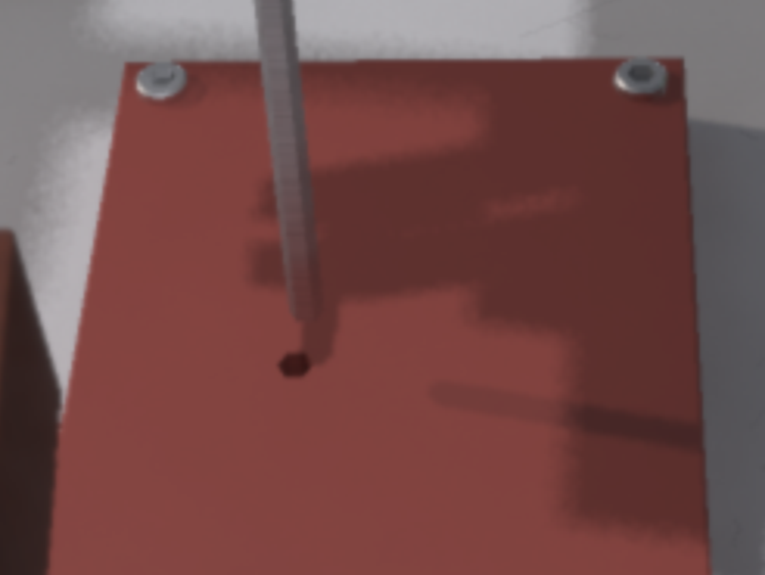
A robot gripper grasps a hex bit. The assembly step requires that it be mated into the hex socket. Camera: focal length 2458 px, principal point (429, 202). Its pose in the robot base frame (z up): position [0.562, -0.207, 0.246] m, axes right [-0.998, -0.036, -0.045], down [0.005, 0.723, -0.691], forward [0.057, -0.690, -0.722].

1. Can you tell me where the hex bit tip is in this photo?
(306, 312)
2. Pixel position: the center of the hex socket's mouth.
(295, 364)
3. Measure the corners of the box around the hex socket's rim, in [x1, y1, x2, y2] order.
[277, 352, 312, 377]
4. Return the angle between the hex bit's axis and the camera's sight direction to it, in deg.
45°
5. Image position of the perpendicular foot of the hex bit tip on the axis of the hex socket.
(288, 310)
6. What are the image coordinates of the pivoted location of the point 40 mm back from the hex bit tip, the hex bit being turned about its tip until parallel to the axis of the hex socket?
(273, 39)
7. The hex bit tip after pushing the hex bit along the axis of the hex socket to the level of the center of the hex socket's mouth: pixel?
(313, 367)
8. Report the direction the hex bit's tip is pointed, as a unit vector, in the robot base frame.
[0.00, 0.06, -1.00]
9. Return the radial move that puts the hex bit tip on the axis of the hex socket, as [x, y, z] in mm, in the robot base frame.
[2.1, -0.3, 0.0]
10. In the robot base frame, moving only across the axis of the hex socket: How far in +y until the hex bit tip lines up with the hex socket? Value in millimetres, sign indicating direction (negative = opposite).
-0.3
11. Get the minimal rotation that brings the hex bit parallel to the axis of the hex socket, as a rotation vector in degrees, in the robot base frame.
[-3, 0, 0]
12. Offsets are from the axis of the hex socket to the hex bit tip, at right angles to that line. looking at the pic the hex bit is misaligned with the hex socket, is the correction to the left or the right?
to the left
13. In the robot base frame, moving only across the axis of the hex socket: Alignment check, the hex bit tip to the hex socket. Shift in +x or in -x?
+x
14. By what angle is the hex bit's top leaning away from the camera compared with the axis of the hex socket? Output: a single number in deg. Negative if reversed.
3
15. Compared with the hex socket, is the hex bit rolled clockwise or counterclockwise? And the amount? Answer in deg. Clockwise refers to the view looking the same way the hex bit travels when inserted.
Hard to tell from this view: somewhere between 21° clockwise and 7° counterclockwise. A closer look or another angle would help.
